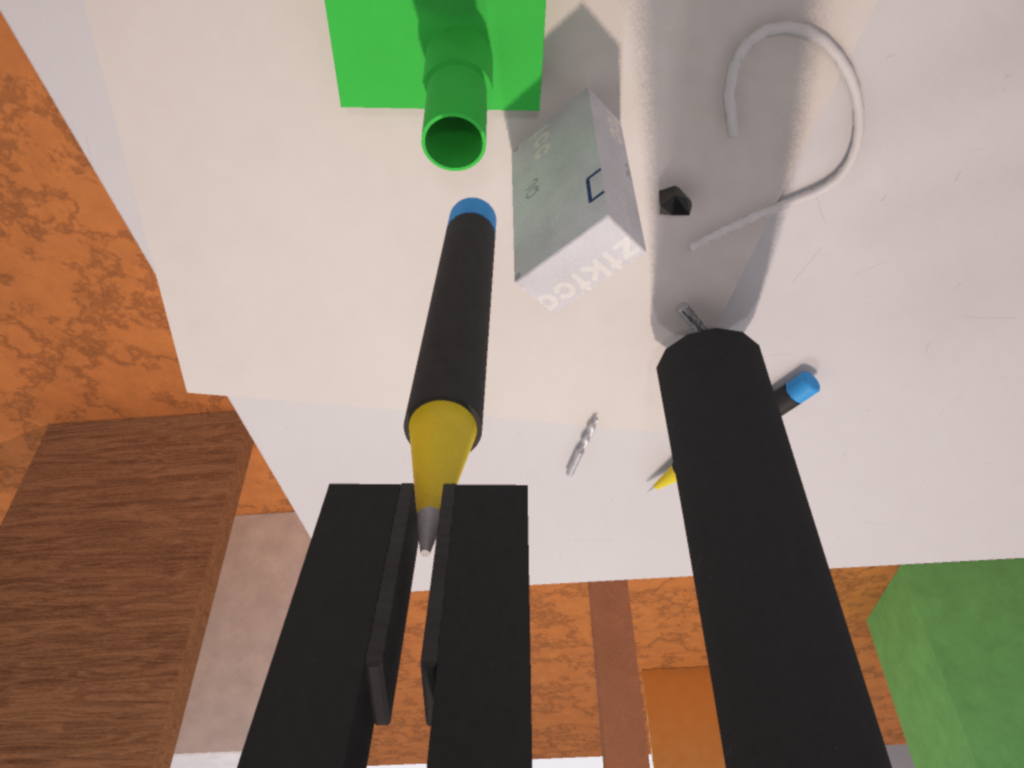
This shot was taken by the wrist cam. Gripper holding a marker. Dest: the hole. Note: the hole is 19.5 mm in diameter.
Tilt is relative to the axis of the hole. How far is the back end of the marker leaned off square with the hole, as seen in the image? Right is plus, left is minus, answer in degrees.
-3°
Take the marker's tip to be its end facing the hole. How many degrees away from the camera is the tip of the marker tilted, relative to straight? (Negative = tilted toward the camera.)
17°
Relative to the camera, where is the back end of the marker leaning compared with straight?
Toward the camera
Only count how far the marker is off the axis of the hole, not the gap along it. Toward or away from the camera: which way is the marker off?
Away from the camera
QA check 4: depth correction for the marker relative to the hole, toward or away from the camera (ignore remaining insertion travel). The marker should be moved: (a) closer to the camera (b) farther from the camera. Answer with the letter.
a
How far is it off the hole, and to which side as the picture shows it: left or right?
7.4 mm to the right
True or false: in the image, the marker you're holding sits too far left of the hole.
False
